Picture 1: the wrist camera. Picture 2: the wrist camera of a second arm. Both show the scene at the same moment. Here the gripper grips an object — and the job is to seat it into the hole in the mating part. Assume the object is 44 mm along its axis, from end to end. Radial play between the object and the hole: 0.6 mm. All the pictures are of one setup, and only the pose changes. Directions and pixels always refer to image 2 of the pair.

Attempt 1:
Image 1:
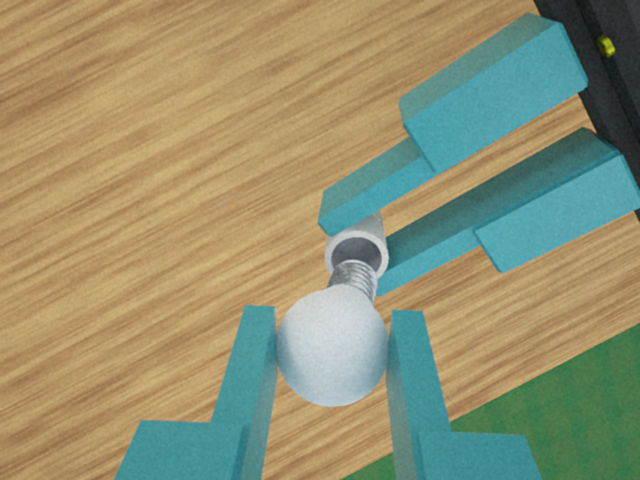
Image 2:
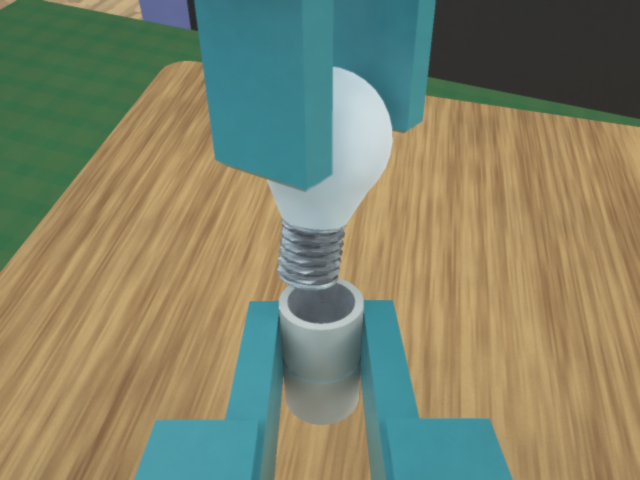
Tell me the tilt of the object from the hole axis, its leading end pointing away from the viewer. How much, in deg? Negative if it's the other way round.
-10
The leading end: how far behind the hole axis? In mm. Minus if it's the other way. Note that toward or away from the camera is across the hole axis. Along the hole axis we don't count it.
+2.6
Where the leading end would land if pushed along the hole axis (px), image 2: (308, 293)

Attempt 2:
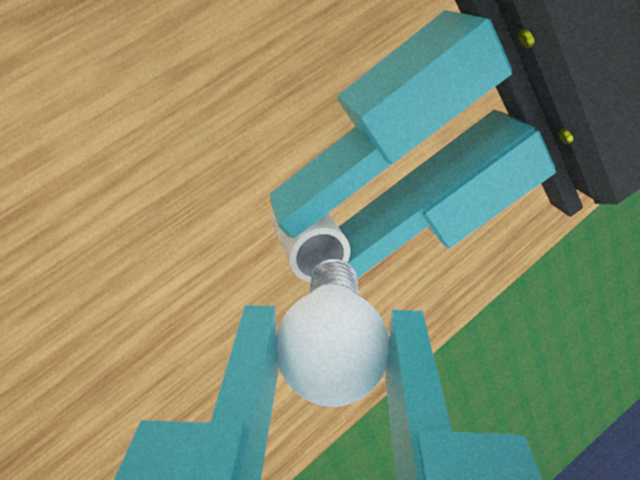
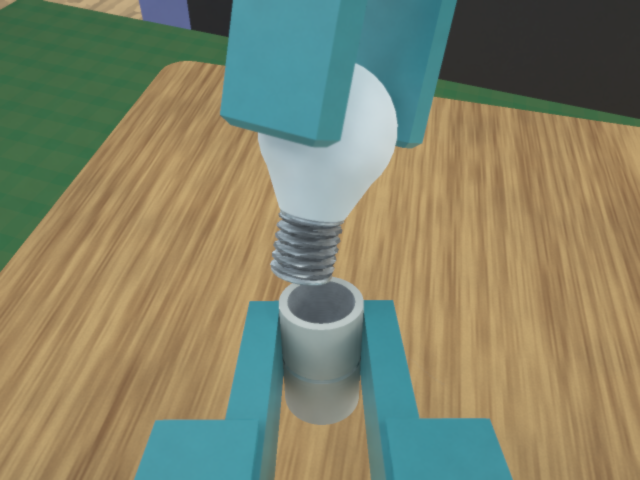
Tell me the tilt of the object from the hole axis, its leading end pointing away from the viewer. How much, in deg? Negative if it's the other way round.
-14
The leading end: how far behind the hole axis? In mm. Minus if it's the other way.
+0.6
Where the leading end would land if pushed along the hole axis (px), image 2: (302, 299)

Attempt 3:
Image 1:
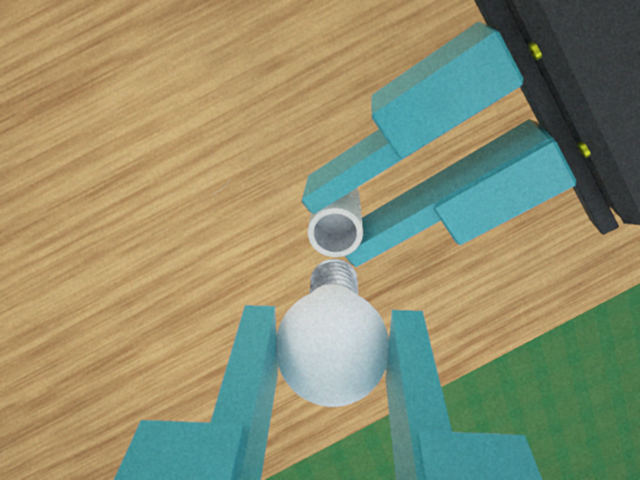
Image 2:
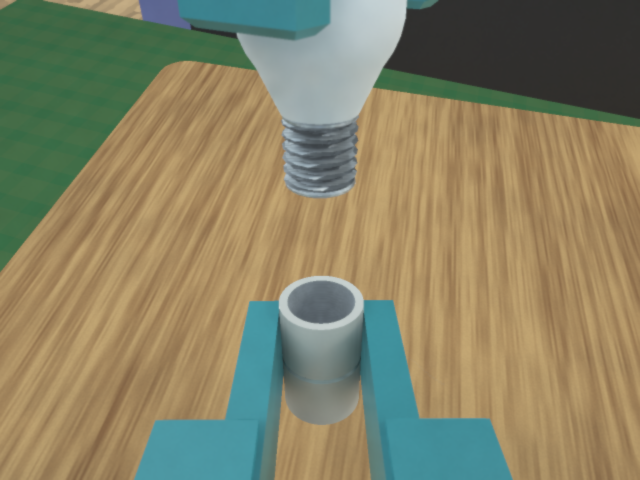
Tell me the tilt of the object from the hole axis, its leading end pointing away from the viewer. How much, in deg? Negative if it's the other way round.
0
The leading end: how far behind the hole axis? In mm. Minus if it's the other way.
0.0
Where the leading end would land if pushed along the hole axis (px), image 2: (321, 300)
